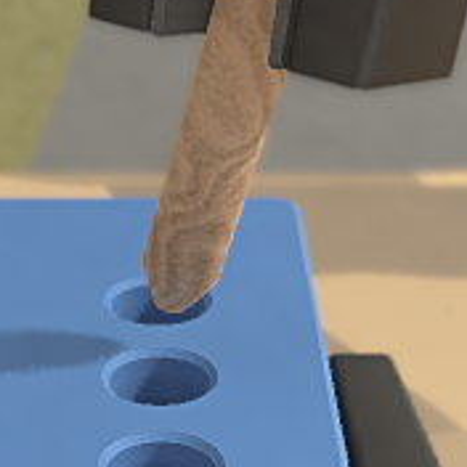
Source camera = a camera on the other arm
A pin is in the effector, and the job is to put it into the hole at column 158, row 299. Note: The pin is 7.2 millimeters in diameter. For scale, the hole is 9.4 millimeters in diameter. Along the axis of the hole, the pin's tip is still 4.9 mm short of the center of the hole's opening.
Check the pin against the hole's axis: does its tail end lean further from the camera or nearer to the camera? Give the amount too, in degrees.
Nearer, 14°
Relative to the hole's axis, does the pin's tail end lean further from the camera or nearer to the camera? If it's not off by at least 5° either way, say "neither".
Nearer
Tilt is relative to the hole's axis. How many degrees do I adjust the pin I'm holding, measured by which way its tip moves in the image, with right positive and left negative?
12°
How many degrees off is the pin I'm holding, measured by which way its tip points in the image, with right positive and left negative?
-12°
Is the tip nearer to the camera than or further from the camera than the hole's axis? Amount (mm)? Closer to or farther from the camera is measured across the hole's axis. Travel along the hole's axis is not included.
Nearer, 9.7 mm
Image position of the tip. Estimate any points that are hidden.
[170, 301]
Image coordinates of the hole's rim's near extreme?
[157, 322]
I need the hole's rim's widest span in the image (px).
94 px
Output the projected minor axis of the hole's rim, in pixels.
43 px
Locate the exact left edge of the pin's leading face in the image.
[153, 298]
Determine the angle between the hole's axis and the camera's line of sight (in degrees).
63°
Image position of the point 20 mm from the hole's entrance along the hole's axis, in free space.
[159, 108]
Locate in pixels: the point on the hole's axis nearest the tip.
[158, 255]
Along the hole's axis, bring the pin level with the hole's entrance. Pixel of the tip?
[170, 347]
